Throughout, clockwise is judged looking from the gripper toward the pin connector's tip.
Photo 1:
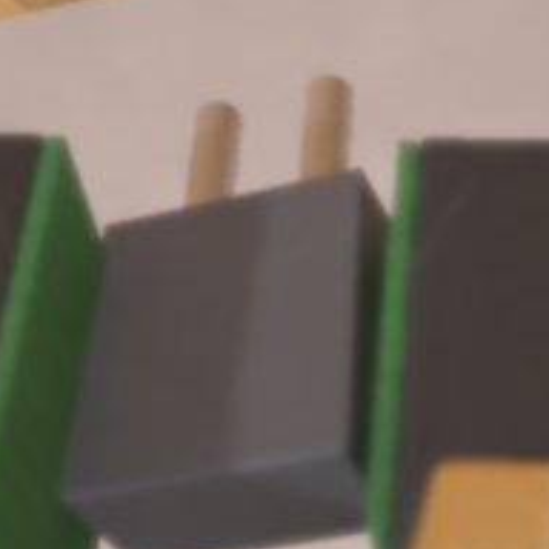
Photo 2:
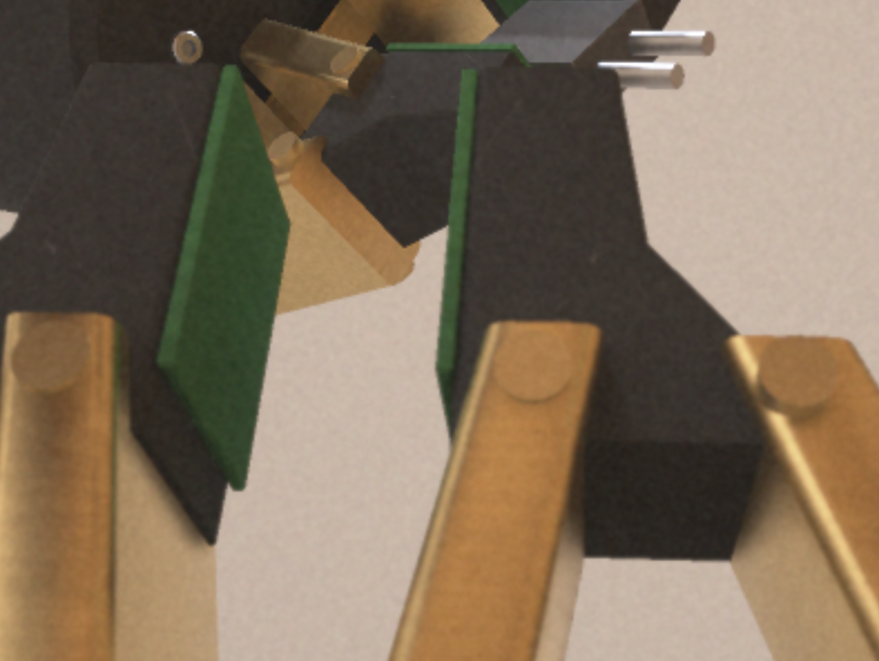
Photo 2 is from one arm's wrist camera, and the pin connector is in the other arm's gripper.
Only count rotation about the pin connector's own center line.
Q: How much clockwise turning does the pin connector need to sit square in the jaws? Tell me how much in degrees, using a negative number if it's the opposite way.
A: 17
